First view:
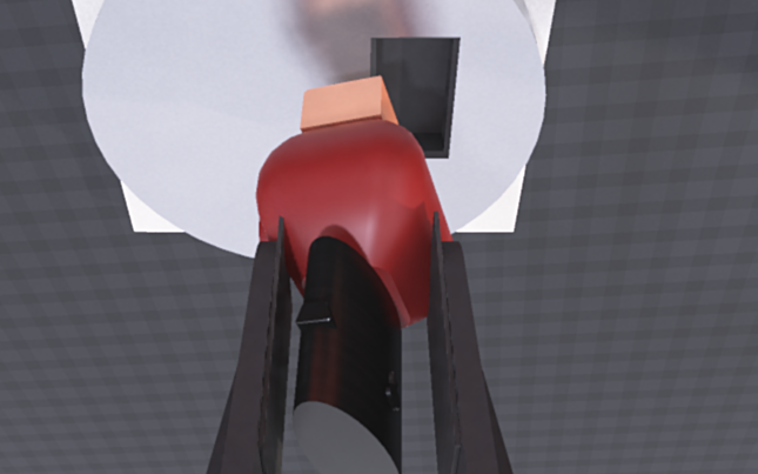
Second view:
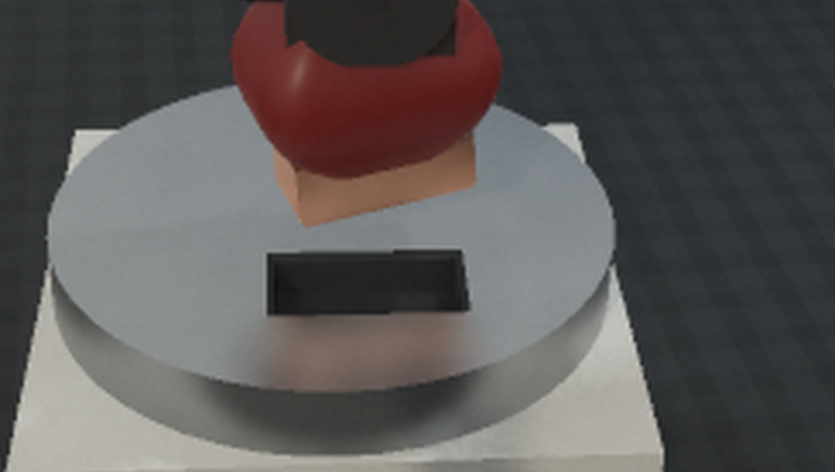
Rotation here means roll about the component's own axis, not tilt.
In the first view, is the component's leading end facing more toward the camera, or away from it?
away

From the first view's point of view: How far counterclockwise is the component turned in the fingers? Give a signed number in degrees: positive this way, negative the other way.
16
